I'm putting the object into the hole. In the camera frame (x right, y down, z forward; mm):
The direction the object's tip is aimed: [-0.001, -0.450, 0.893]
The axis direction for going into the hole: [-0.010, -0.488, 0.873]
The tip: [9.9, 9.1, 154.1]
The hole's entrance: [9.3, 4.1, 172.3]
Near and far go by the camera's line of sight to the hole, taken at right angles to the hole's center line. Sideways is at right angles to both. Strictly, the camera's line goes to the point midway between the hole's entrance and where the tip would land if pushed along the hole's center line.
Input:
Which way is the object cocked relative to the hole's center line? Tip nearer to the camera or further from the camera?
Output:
further
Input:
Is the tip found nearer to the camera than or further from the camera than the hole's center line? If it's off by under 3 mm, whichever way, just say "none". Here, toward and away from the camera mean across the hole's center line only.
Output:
nearer
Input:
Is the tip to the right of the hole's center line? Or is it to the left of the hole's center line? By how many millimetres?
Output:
1 mm right
